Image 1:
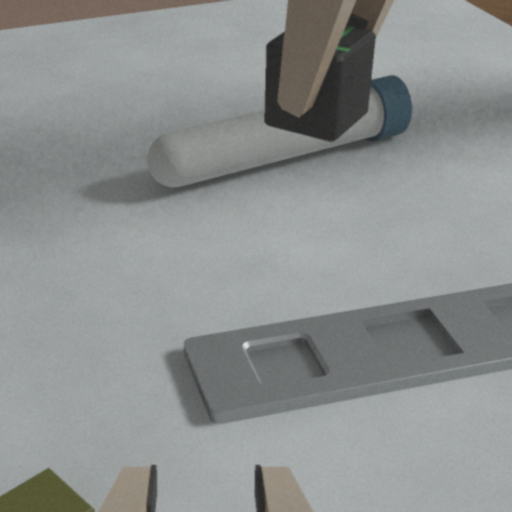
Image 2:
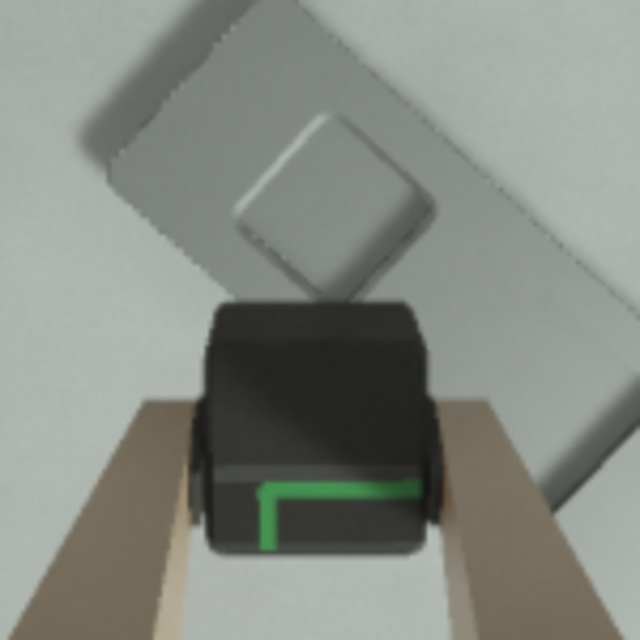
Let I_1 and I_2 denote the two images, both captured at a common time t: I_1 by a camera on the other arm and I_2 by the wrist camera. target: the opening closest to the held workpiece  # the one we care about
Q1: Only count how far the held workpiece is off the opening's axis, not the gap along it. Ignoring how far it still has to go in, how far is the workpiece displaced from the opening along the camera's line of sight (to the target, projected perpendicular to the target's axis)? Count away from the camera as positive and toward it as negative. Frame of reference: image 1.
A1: -7.9 mm
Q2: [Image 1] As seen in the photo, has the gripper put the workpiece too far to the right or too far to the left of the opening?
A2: It has put it too far to the right.
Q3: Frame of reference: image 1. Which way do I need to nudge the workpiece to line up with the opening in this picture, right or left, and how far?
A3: Left, 3.8 mm
